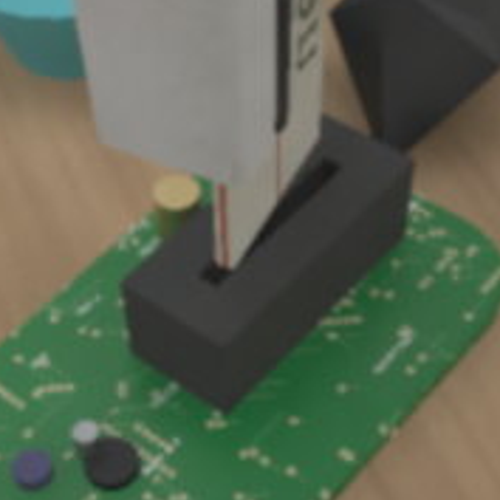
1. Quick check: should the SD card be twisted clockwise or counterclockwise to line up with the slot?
clockwise
